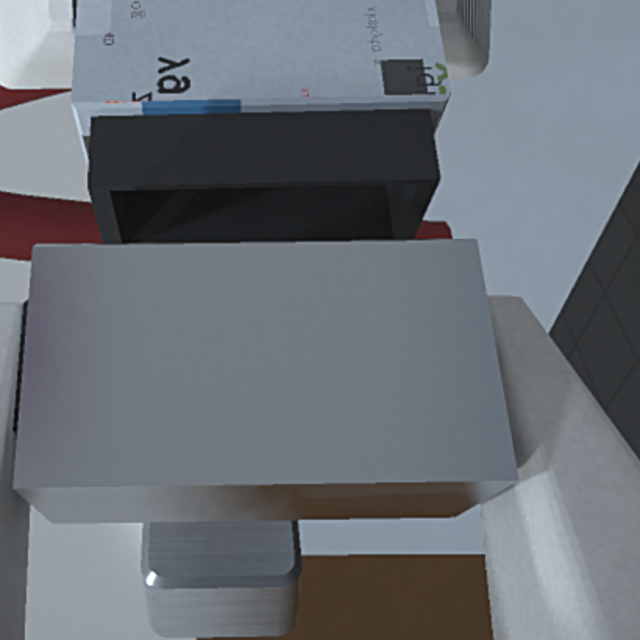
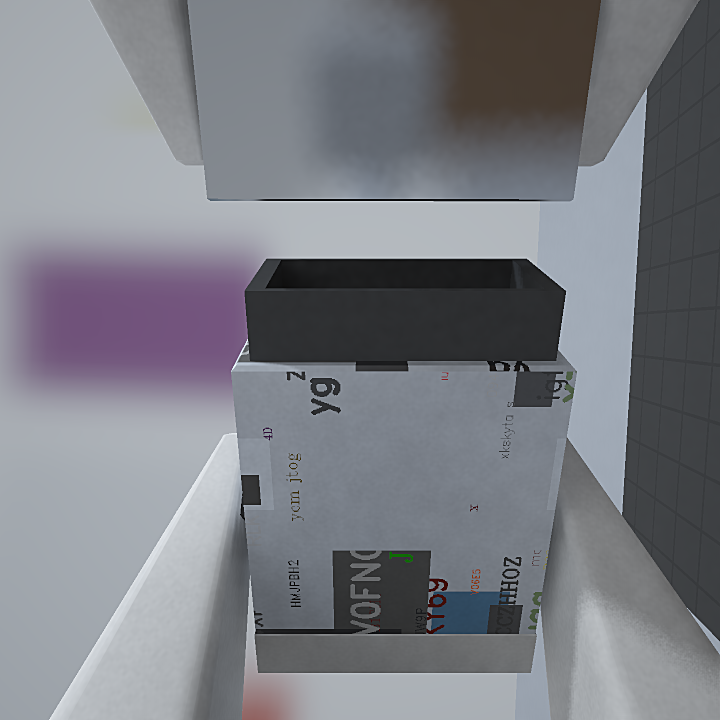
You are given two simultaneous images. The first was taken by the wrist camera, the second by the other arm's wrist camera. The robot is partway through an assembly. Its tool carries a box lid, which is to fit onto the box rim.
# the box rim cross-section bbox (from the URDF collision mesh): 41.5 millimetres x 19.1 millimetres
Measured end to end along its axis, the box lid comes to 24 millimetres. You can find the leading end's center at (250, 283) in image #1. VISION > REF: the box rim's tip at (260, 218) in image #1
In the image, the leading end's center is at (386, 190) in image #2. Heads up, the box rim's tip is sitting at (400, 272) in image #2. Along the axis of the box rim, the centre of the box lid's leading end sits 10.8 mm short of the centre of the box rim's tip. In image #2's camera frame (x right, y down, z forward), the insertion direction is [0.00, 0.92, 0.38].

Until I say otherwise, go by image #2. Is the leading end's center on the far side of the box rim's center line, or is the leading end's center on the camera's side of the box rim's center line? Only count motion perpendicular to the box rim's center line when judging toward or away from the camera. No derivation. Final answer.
far side
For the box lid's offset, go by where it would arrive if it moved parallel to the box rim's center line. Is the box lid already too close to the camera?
No
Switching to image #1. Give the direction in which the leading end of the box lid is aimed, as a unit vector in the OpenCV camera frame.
[-0.01, -0.88, 0.47]
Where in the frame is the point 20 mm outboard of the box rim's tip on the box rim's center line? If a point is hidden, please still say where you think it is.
(268, 373)
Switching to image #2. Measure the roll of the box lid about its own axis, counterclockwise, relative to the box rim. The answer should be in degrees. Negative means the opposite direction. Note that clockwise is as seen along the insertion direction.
-1
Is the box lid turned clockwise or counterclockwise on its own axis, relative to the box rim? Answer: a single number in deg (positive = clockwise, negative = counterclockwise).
1
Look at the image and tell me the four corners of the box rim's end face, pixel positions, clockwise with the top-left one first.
(266, 258), (526, 258), (566, 291), (244, 291)
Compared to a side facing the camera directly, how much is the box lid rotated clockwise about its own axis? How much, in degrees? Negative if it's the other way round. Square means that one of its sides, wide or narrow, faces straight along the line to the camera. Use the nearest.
-2
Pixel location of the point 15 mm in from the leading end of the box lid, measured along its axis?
(388, 75)
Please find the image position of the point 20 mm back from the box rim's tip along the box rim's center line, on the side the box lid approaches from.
(404, 122)
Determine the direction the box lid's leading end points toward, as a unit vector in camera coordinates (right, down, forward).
[0.00, 0.92, 0.38]
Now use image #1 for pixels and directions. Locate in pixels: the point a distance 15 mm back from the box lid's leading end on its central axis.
(255, 413)
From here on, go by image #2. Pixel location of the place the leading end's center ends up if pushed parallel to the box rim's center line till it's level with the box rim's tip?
(385, 264)
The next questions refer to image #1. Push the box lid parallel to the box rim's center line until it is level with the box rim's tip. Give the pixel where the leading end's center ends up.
(246, 199)
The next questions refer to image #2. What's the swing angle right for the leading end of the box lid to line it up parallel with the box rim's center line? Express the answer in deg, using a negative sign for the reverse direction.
0
